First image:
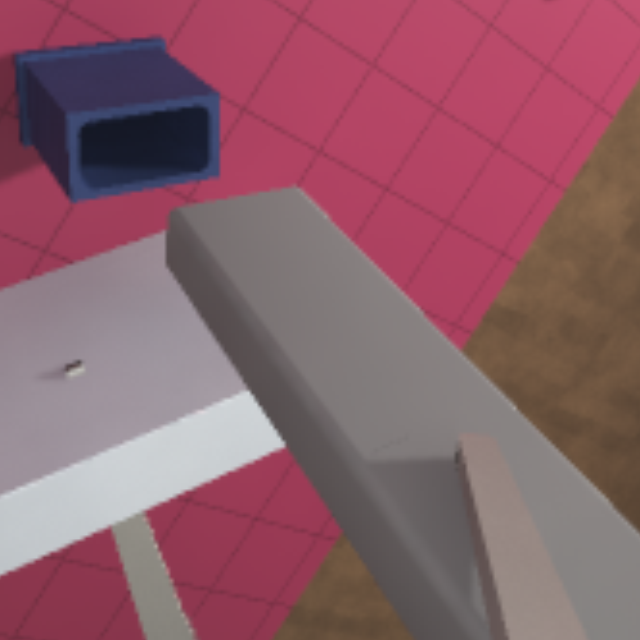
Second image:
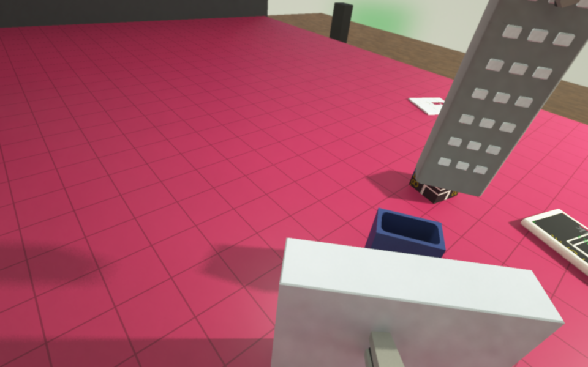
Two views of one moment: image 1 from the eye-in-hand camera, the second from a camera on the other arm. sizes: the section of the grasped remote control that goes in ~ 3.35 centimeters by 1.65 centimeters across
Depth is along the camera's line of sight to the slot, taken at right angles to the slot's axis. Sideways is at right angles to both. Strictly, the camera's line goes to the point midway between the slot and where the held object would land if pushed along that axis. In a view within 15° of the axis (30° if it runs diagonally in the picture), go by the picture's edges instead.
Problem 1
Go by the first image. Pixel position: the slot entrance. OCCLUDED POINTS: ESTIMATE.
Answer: (146, 147)
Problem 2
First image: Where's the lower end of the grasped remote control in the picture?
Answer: (233, 226)
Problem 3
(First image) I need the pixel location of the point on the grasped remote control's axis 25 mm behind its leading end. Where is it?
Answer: (283, 286)
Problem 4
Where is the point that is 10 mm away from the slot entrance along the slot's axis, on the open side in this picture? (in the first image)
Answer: (159, 161)
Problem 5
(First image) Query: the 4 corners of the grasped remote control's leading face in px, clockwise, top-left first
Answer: (169, 209), (299, 186), (293, 241), (167, 266)
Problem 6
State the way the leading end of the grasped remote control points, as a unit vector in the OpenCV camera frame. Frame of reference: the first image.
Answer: [-0.41, -0.42, 0.81]
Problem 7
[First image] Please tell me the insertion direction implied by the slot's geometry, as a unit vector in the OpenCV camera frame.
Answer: [-0.41, -0.33, 0.85]
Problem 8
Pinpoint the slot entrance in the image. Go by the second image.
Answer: (409, 227)
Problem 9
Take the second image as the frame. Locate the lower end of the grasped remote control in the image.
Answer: (446, 180)
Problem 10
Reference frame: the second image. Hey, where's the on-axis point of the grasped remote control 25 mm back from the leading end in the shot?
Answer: (467, 142)
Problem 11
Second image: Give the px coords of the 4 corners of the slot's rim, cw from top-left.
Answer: (382, 210), (437, 224), (440, 245), (380, 230)
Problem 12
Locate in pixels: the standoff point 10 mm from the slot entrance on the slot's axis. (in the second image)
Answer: (415, 216)
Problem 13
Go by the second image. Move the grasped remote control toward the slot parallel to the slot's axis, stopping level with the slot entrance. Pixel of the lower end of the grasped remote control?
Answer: (420, 234)
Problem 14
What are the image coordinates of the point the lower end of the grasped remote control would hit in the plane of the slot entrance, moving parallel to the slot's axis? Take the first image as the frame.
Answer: (168, 158)
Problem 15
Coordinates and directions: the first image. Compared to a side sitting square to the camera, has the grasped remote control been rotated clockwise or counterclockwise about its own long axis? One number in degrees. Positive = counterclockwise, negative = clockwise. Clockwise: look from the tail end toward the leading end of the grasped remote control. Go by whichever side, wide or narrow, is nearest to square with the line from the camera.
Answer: -35
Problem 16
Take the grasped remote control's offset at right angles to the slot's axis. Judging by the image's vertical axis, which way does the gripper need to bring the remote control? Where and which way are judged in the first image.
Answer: Up
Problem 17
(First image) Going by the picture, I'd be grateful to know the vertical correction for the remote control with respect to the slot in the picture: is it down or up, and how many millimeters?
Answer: Up, 4 mm
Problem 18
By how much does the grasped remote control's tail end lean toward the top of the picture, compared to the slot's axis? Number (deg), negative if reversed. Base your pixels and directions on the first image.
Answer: -6
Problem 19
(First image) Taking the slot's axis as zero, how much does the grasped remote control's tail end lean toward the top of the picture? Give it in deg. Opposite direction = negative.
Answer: -6
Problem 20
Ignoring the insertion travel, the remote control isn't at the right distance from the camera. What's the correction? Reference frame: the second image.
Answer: Move it farther from the camera.
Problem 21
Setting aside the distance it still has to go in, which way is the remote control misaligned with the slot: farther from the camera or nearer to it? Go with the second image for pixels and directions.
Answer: Nearer
